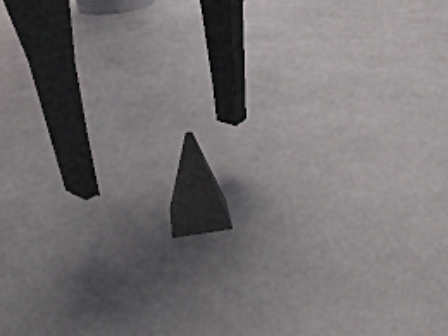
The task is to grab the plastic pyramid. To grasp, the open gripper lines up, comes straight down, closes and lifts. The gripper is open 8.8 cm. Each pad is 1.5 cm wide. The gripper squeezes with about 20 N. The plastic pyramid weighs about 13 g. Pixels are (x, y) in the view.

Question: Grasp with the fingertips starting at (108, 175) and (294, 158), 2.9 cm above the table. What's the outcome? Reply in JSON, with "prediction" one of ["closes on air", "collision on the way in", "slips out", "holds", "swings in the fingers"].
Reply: {"prediction": "holds"}
